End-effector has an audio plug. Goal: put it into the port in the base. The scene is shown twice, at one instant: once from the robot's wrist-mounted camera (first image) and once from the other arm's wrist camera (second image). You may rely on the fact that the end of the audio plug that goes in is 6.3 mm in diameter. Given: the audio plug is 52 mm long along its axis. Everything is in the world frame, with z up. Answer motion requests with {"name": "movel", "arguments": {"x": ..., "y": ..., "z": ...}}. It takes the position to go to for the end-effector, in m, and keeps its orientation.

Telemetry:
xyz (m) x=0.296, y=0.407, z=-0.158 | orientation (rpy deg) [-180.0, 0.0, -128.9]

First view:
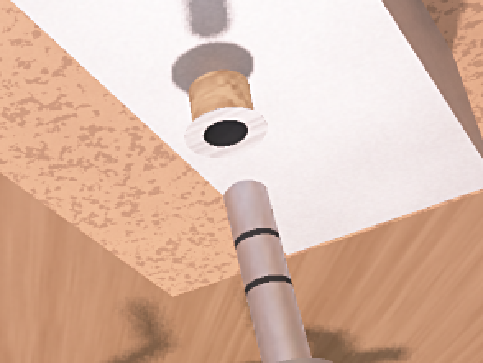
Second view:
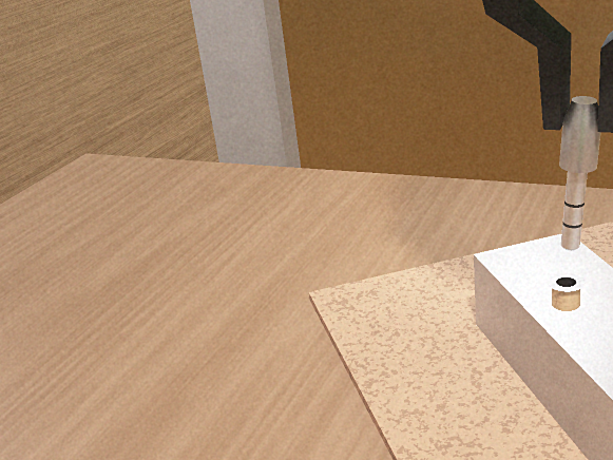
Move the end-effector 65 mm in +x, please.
{"name": "movel", "arguments": {"x": 0.361, "y": 0.407, "z": -0.158}}
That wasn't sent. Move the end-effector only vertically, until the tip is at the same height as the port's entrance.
{"name": "movel", "arguments": {"x": 0.296, "y": 0.407, "z": -0.170}}
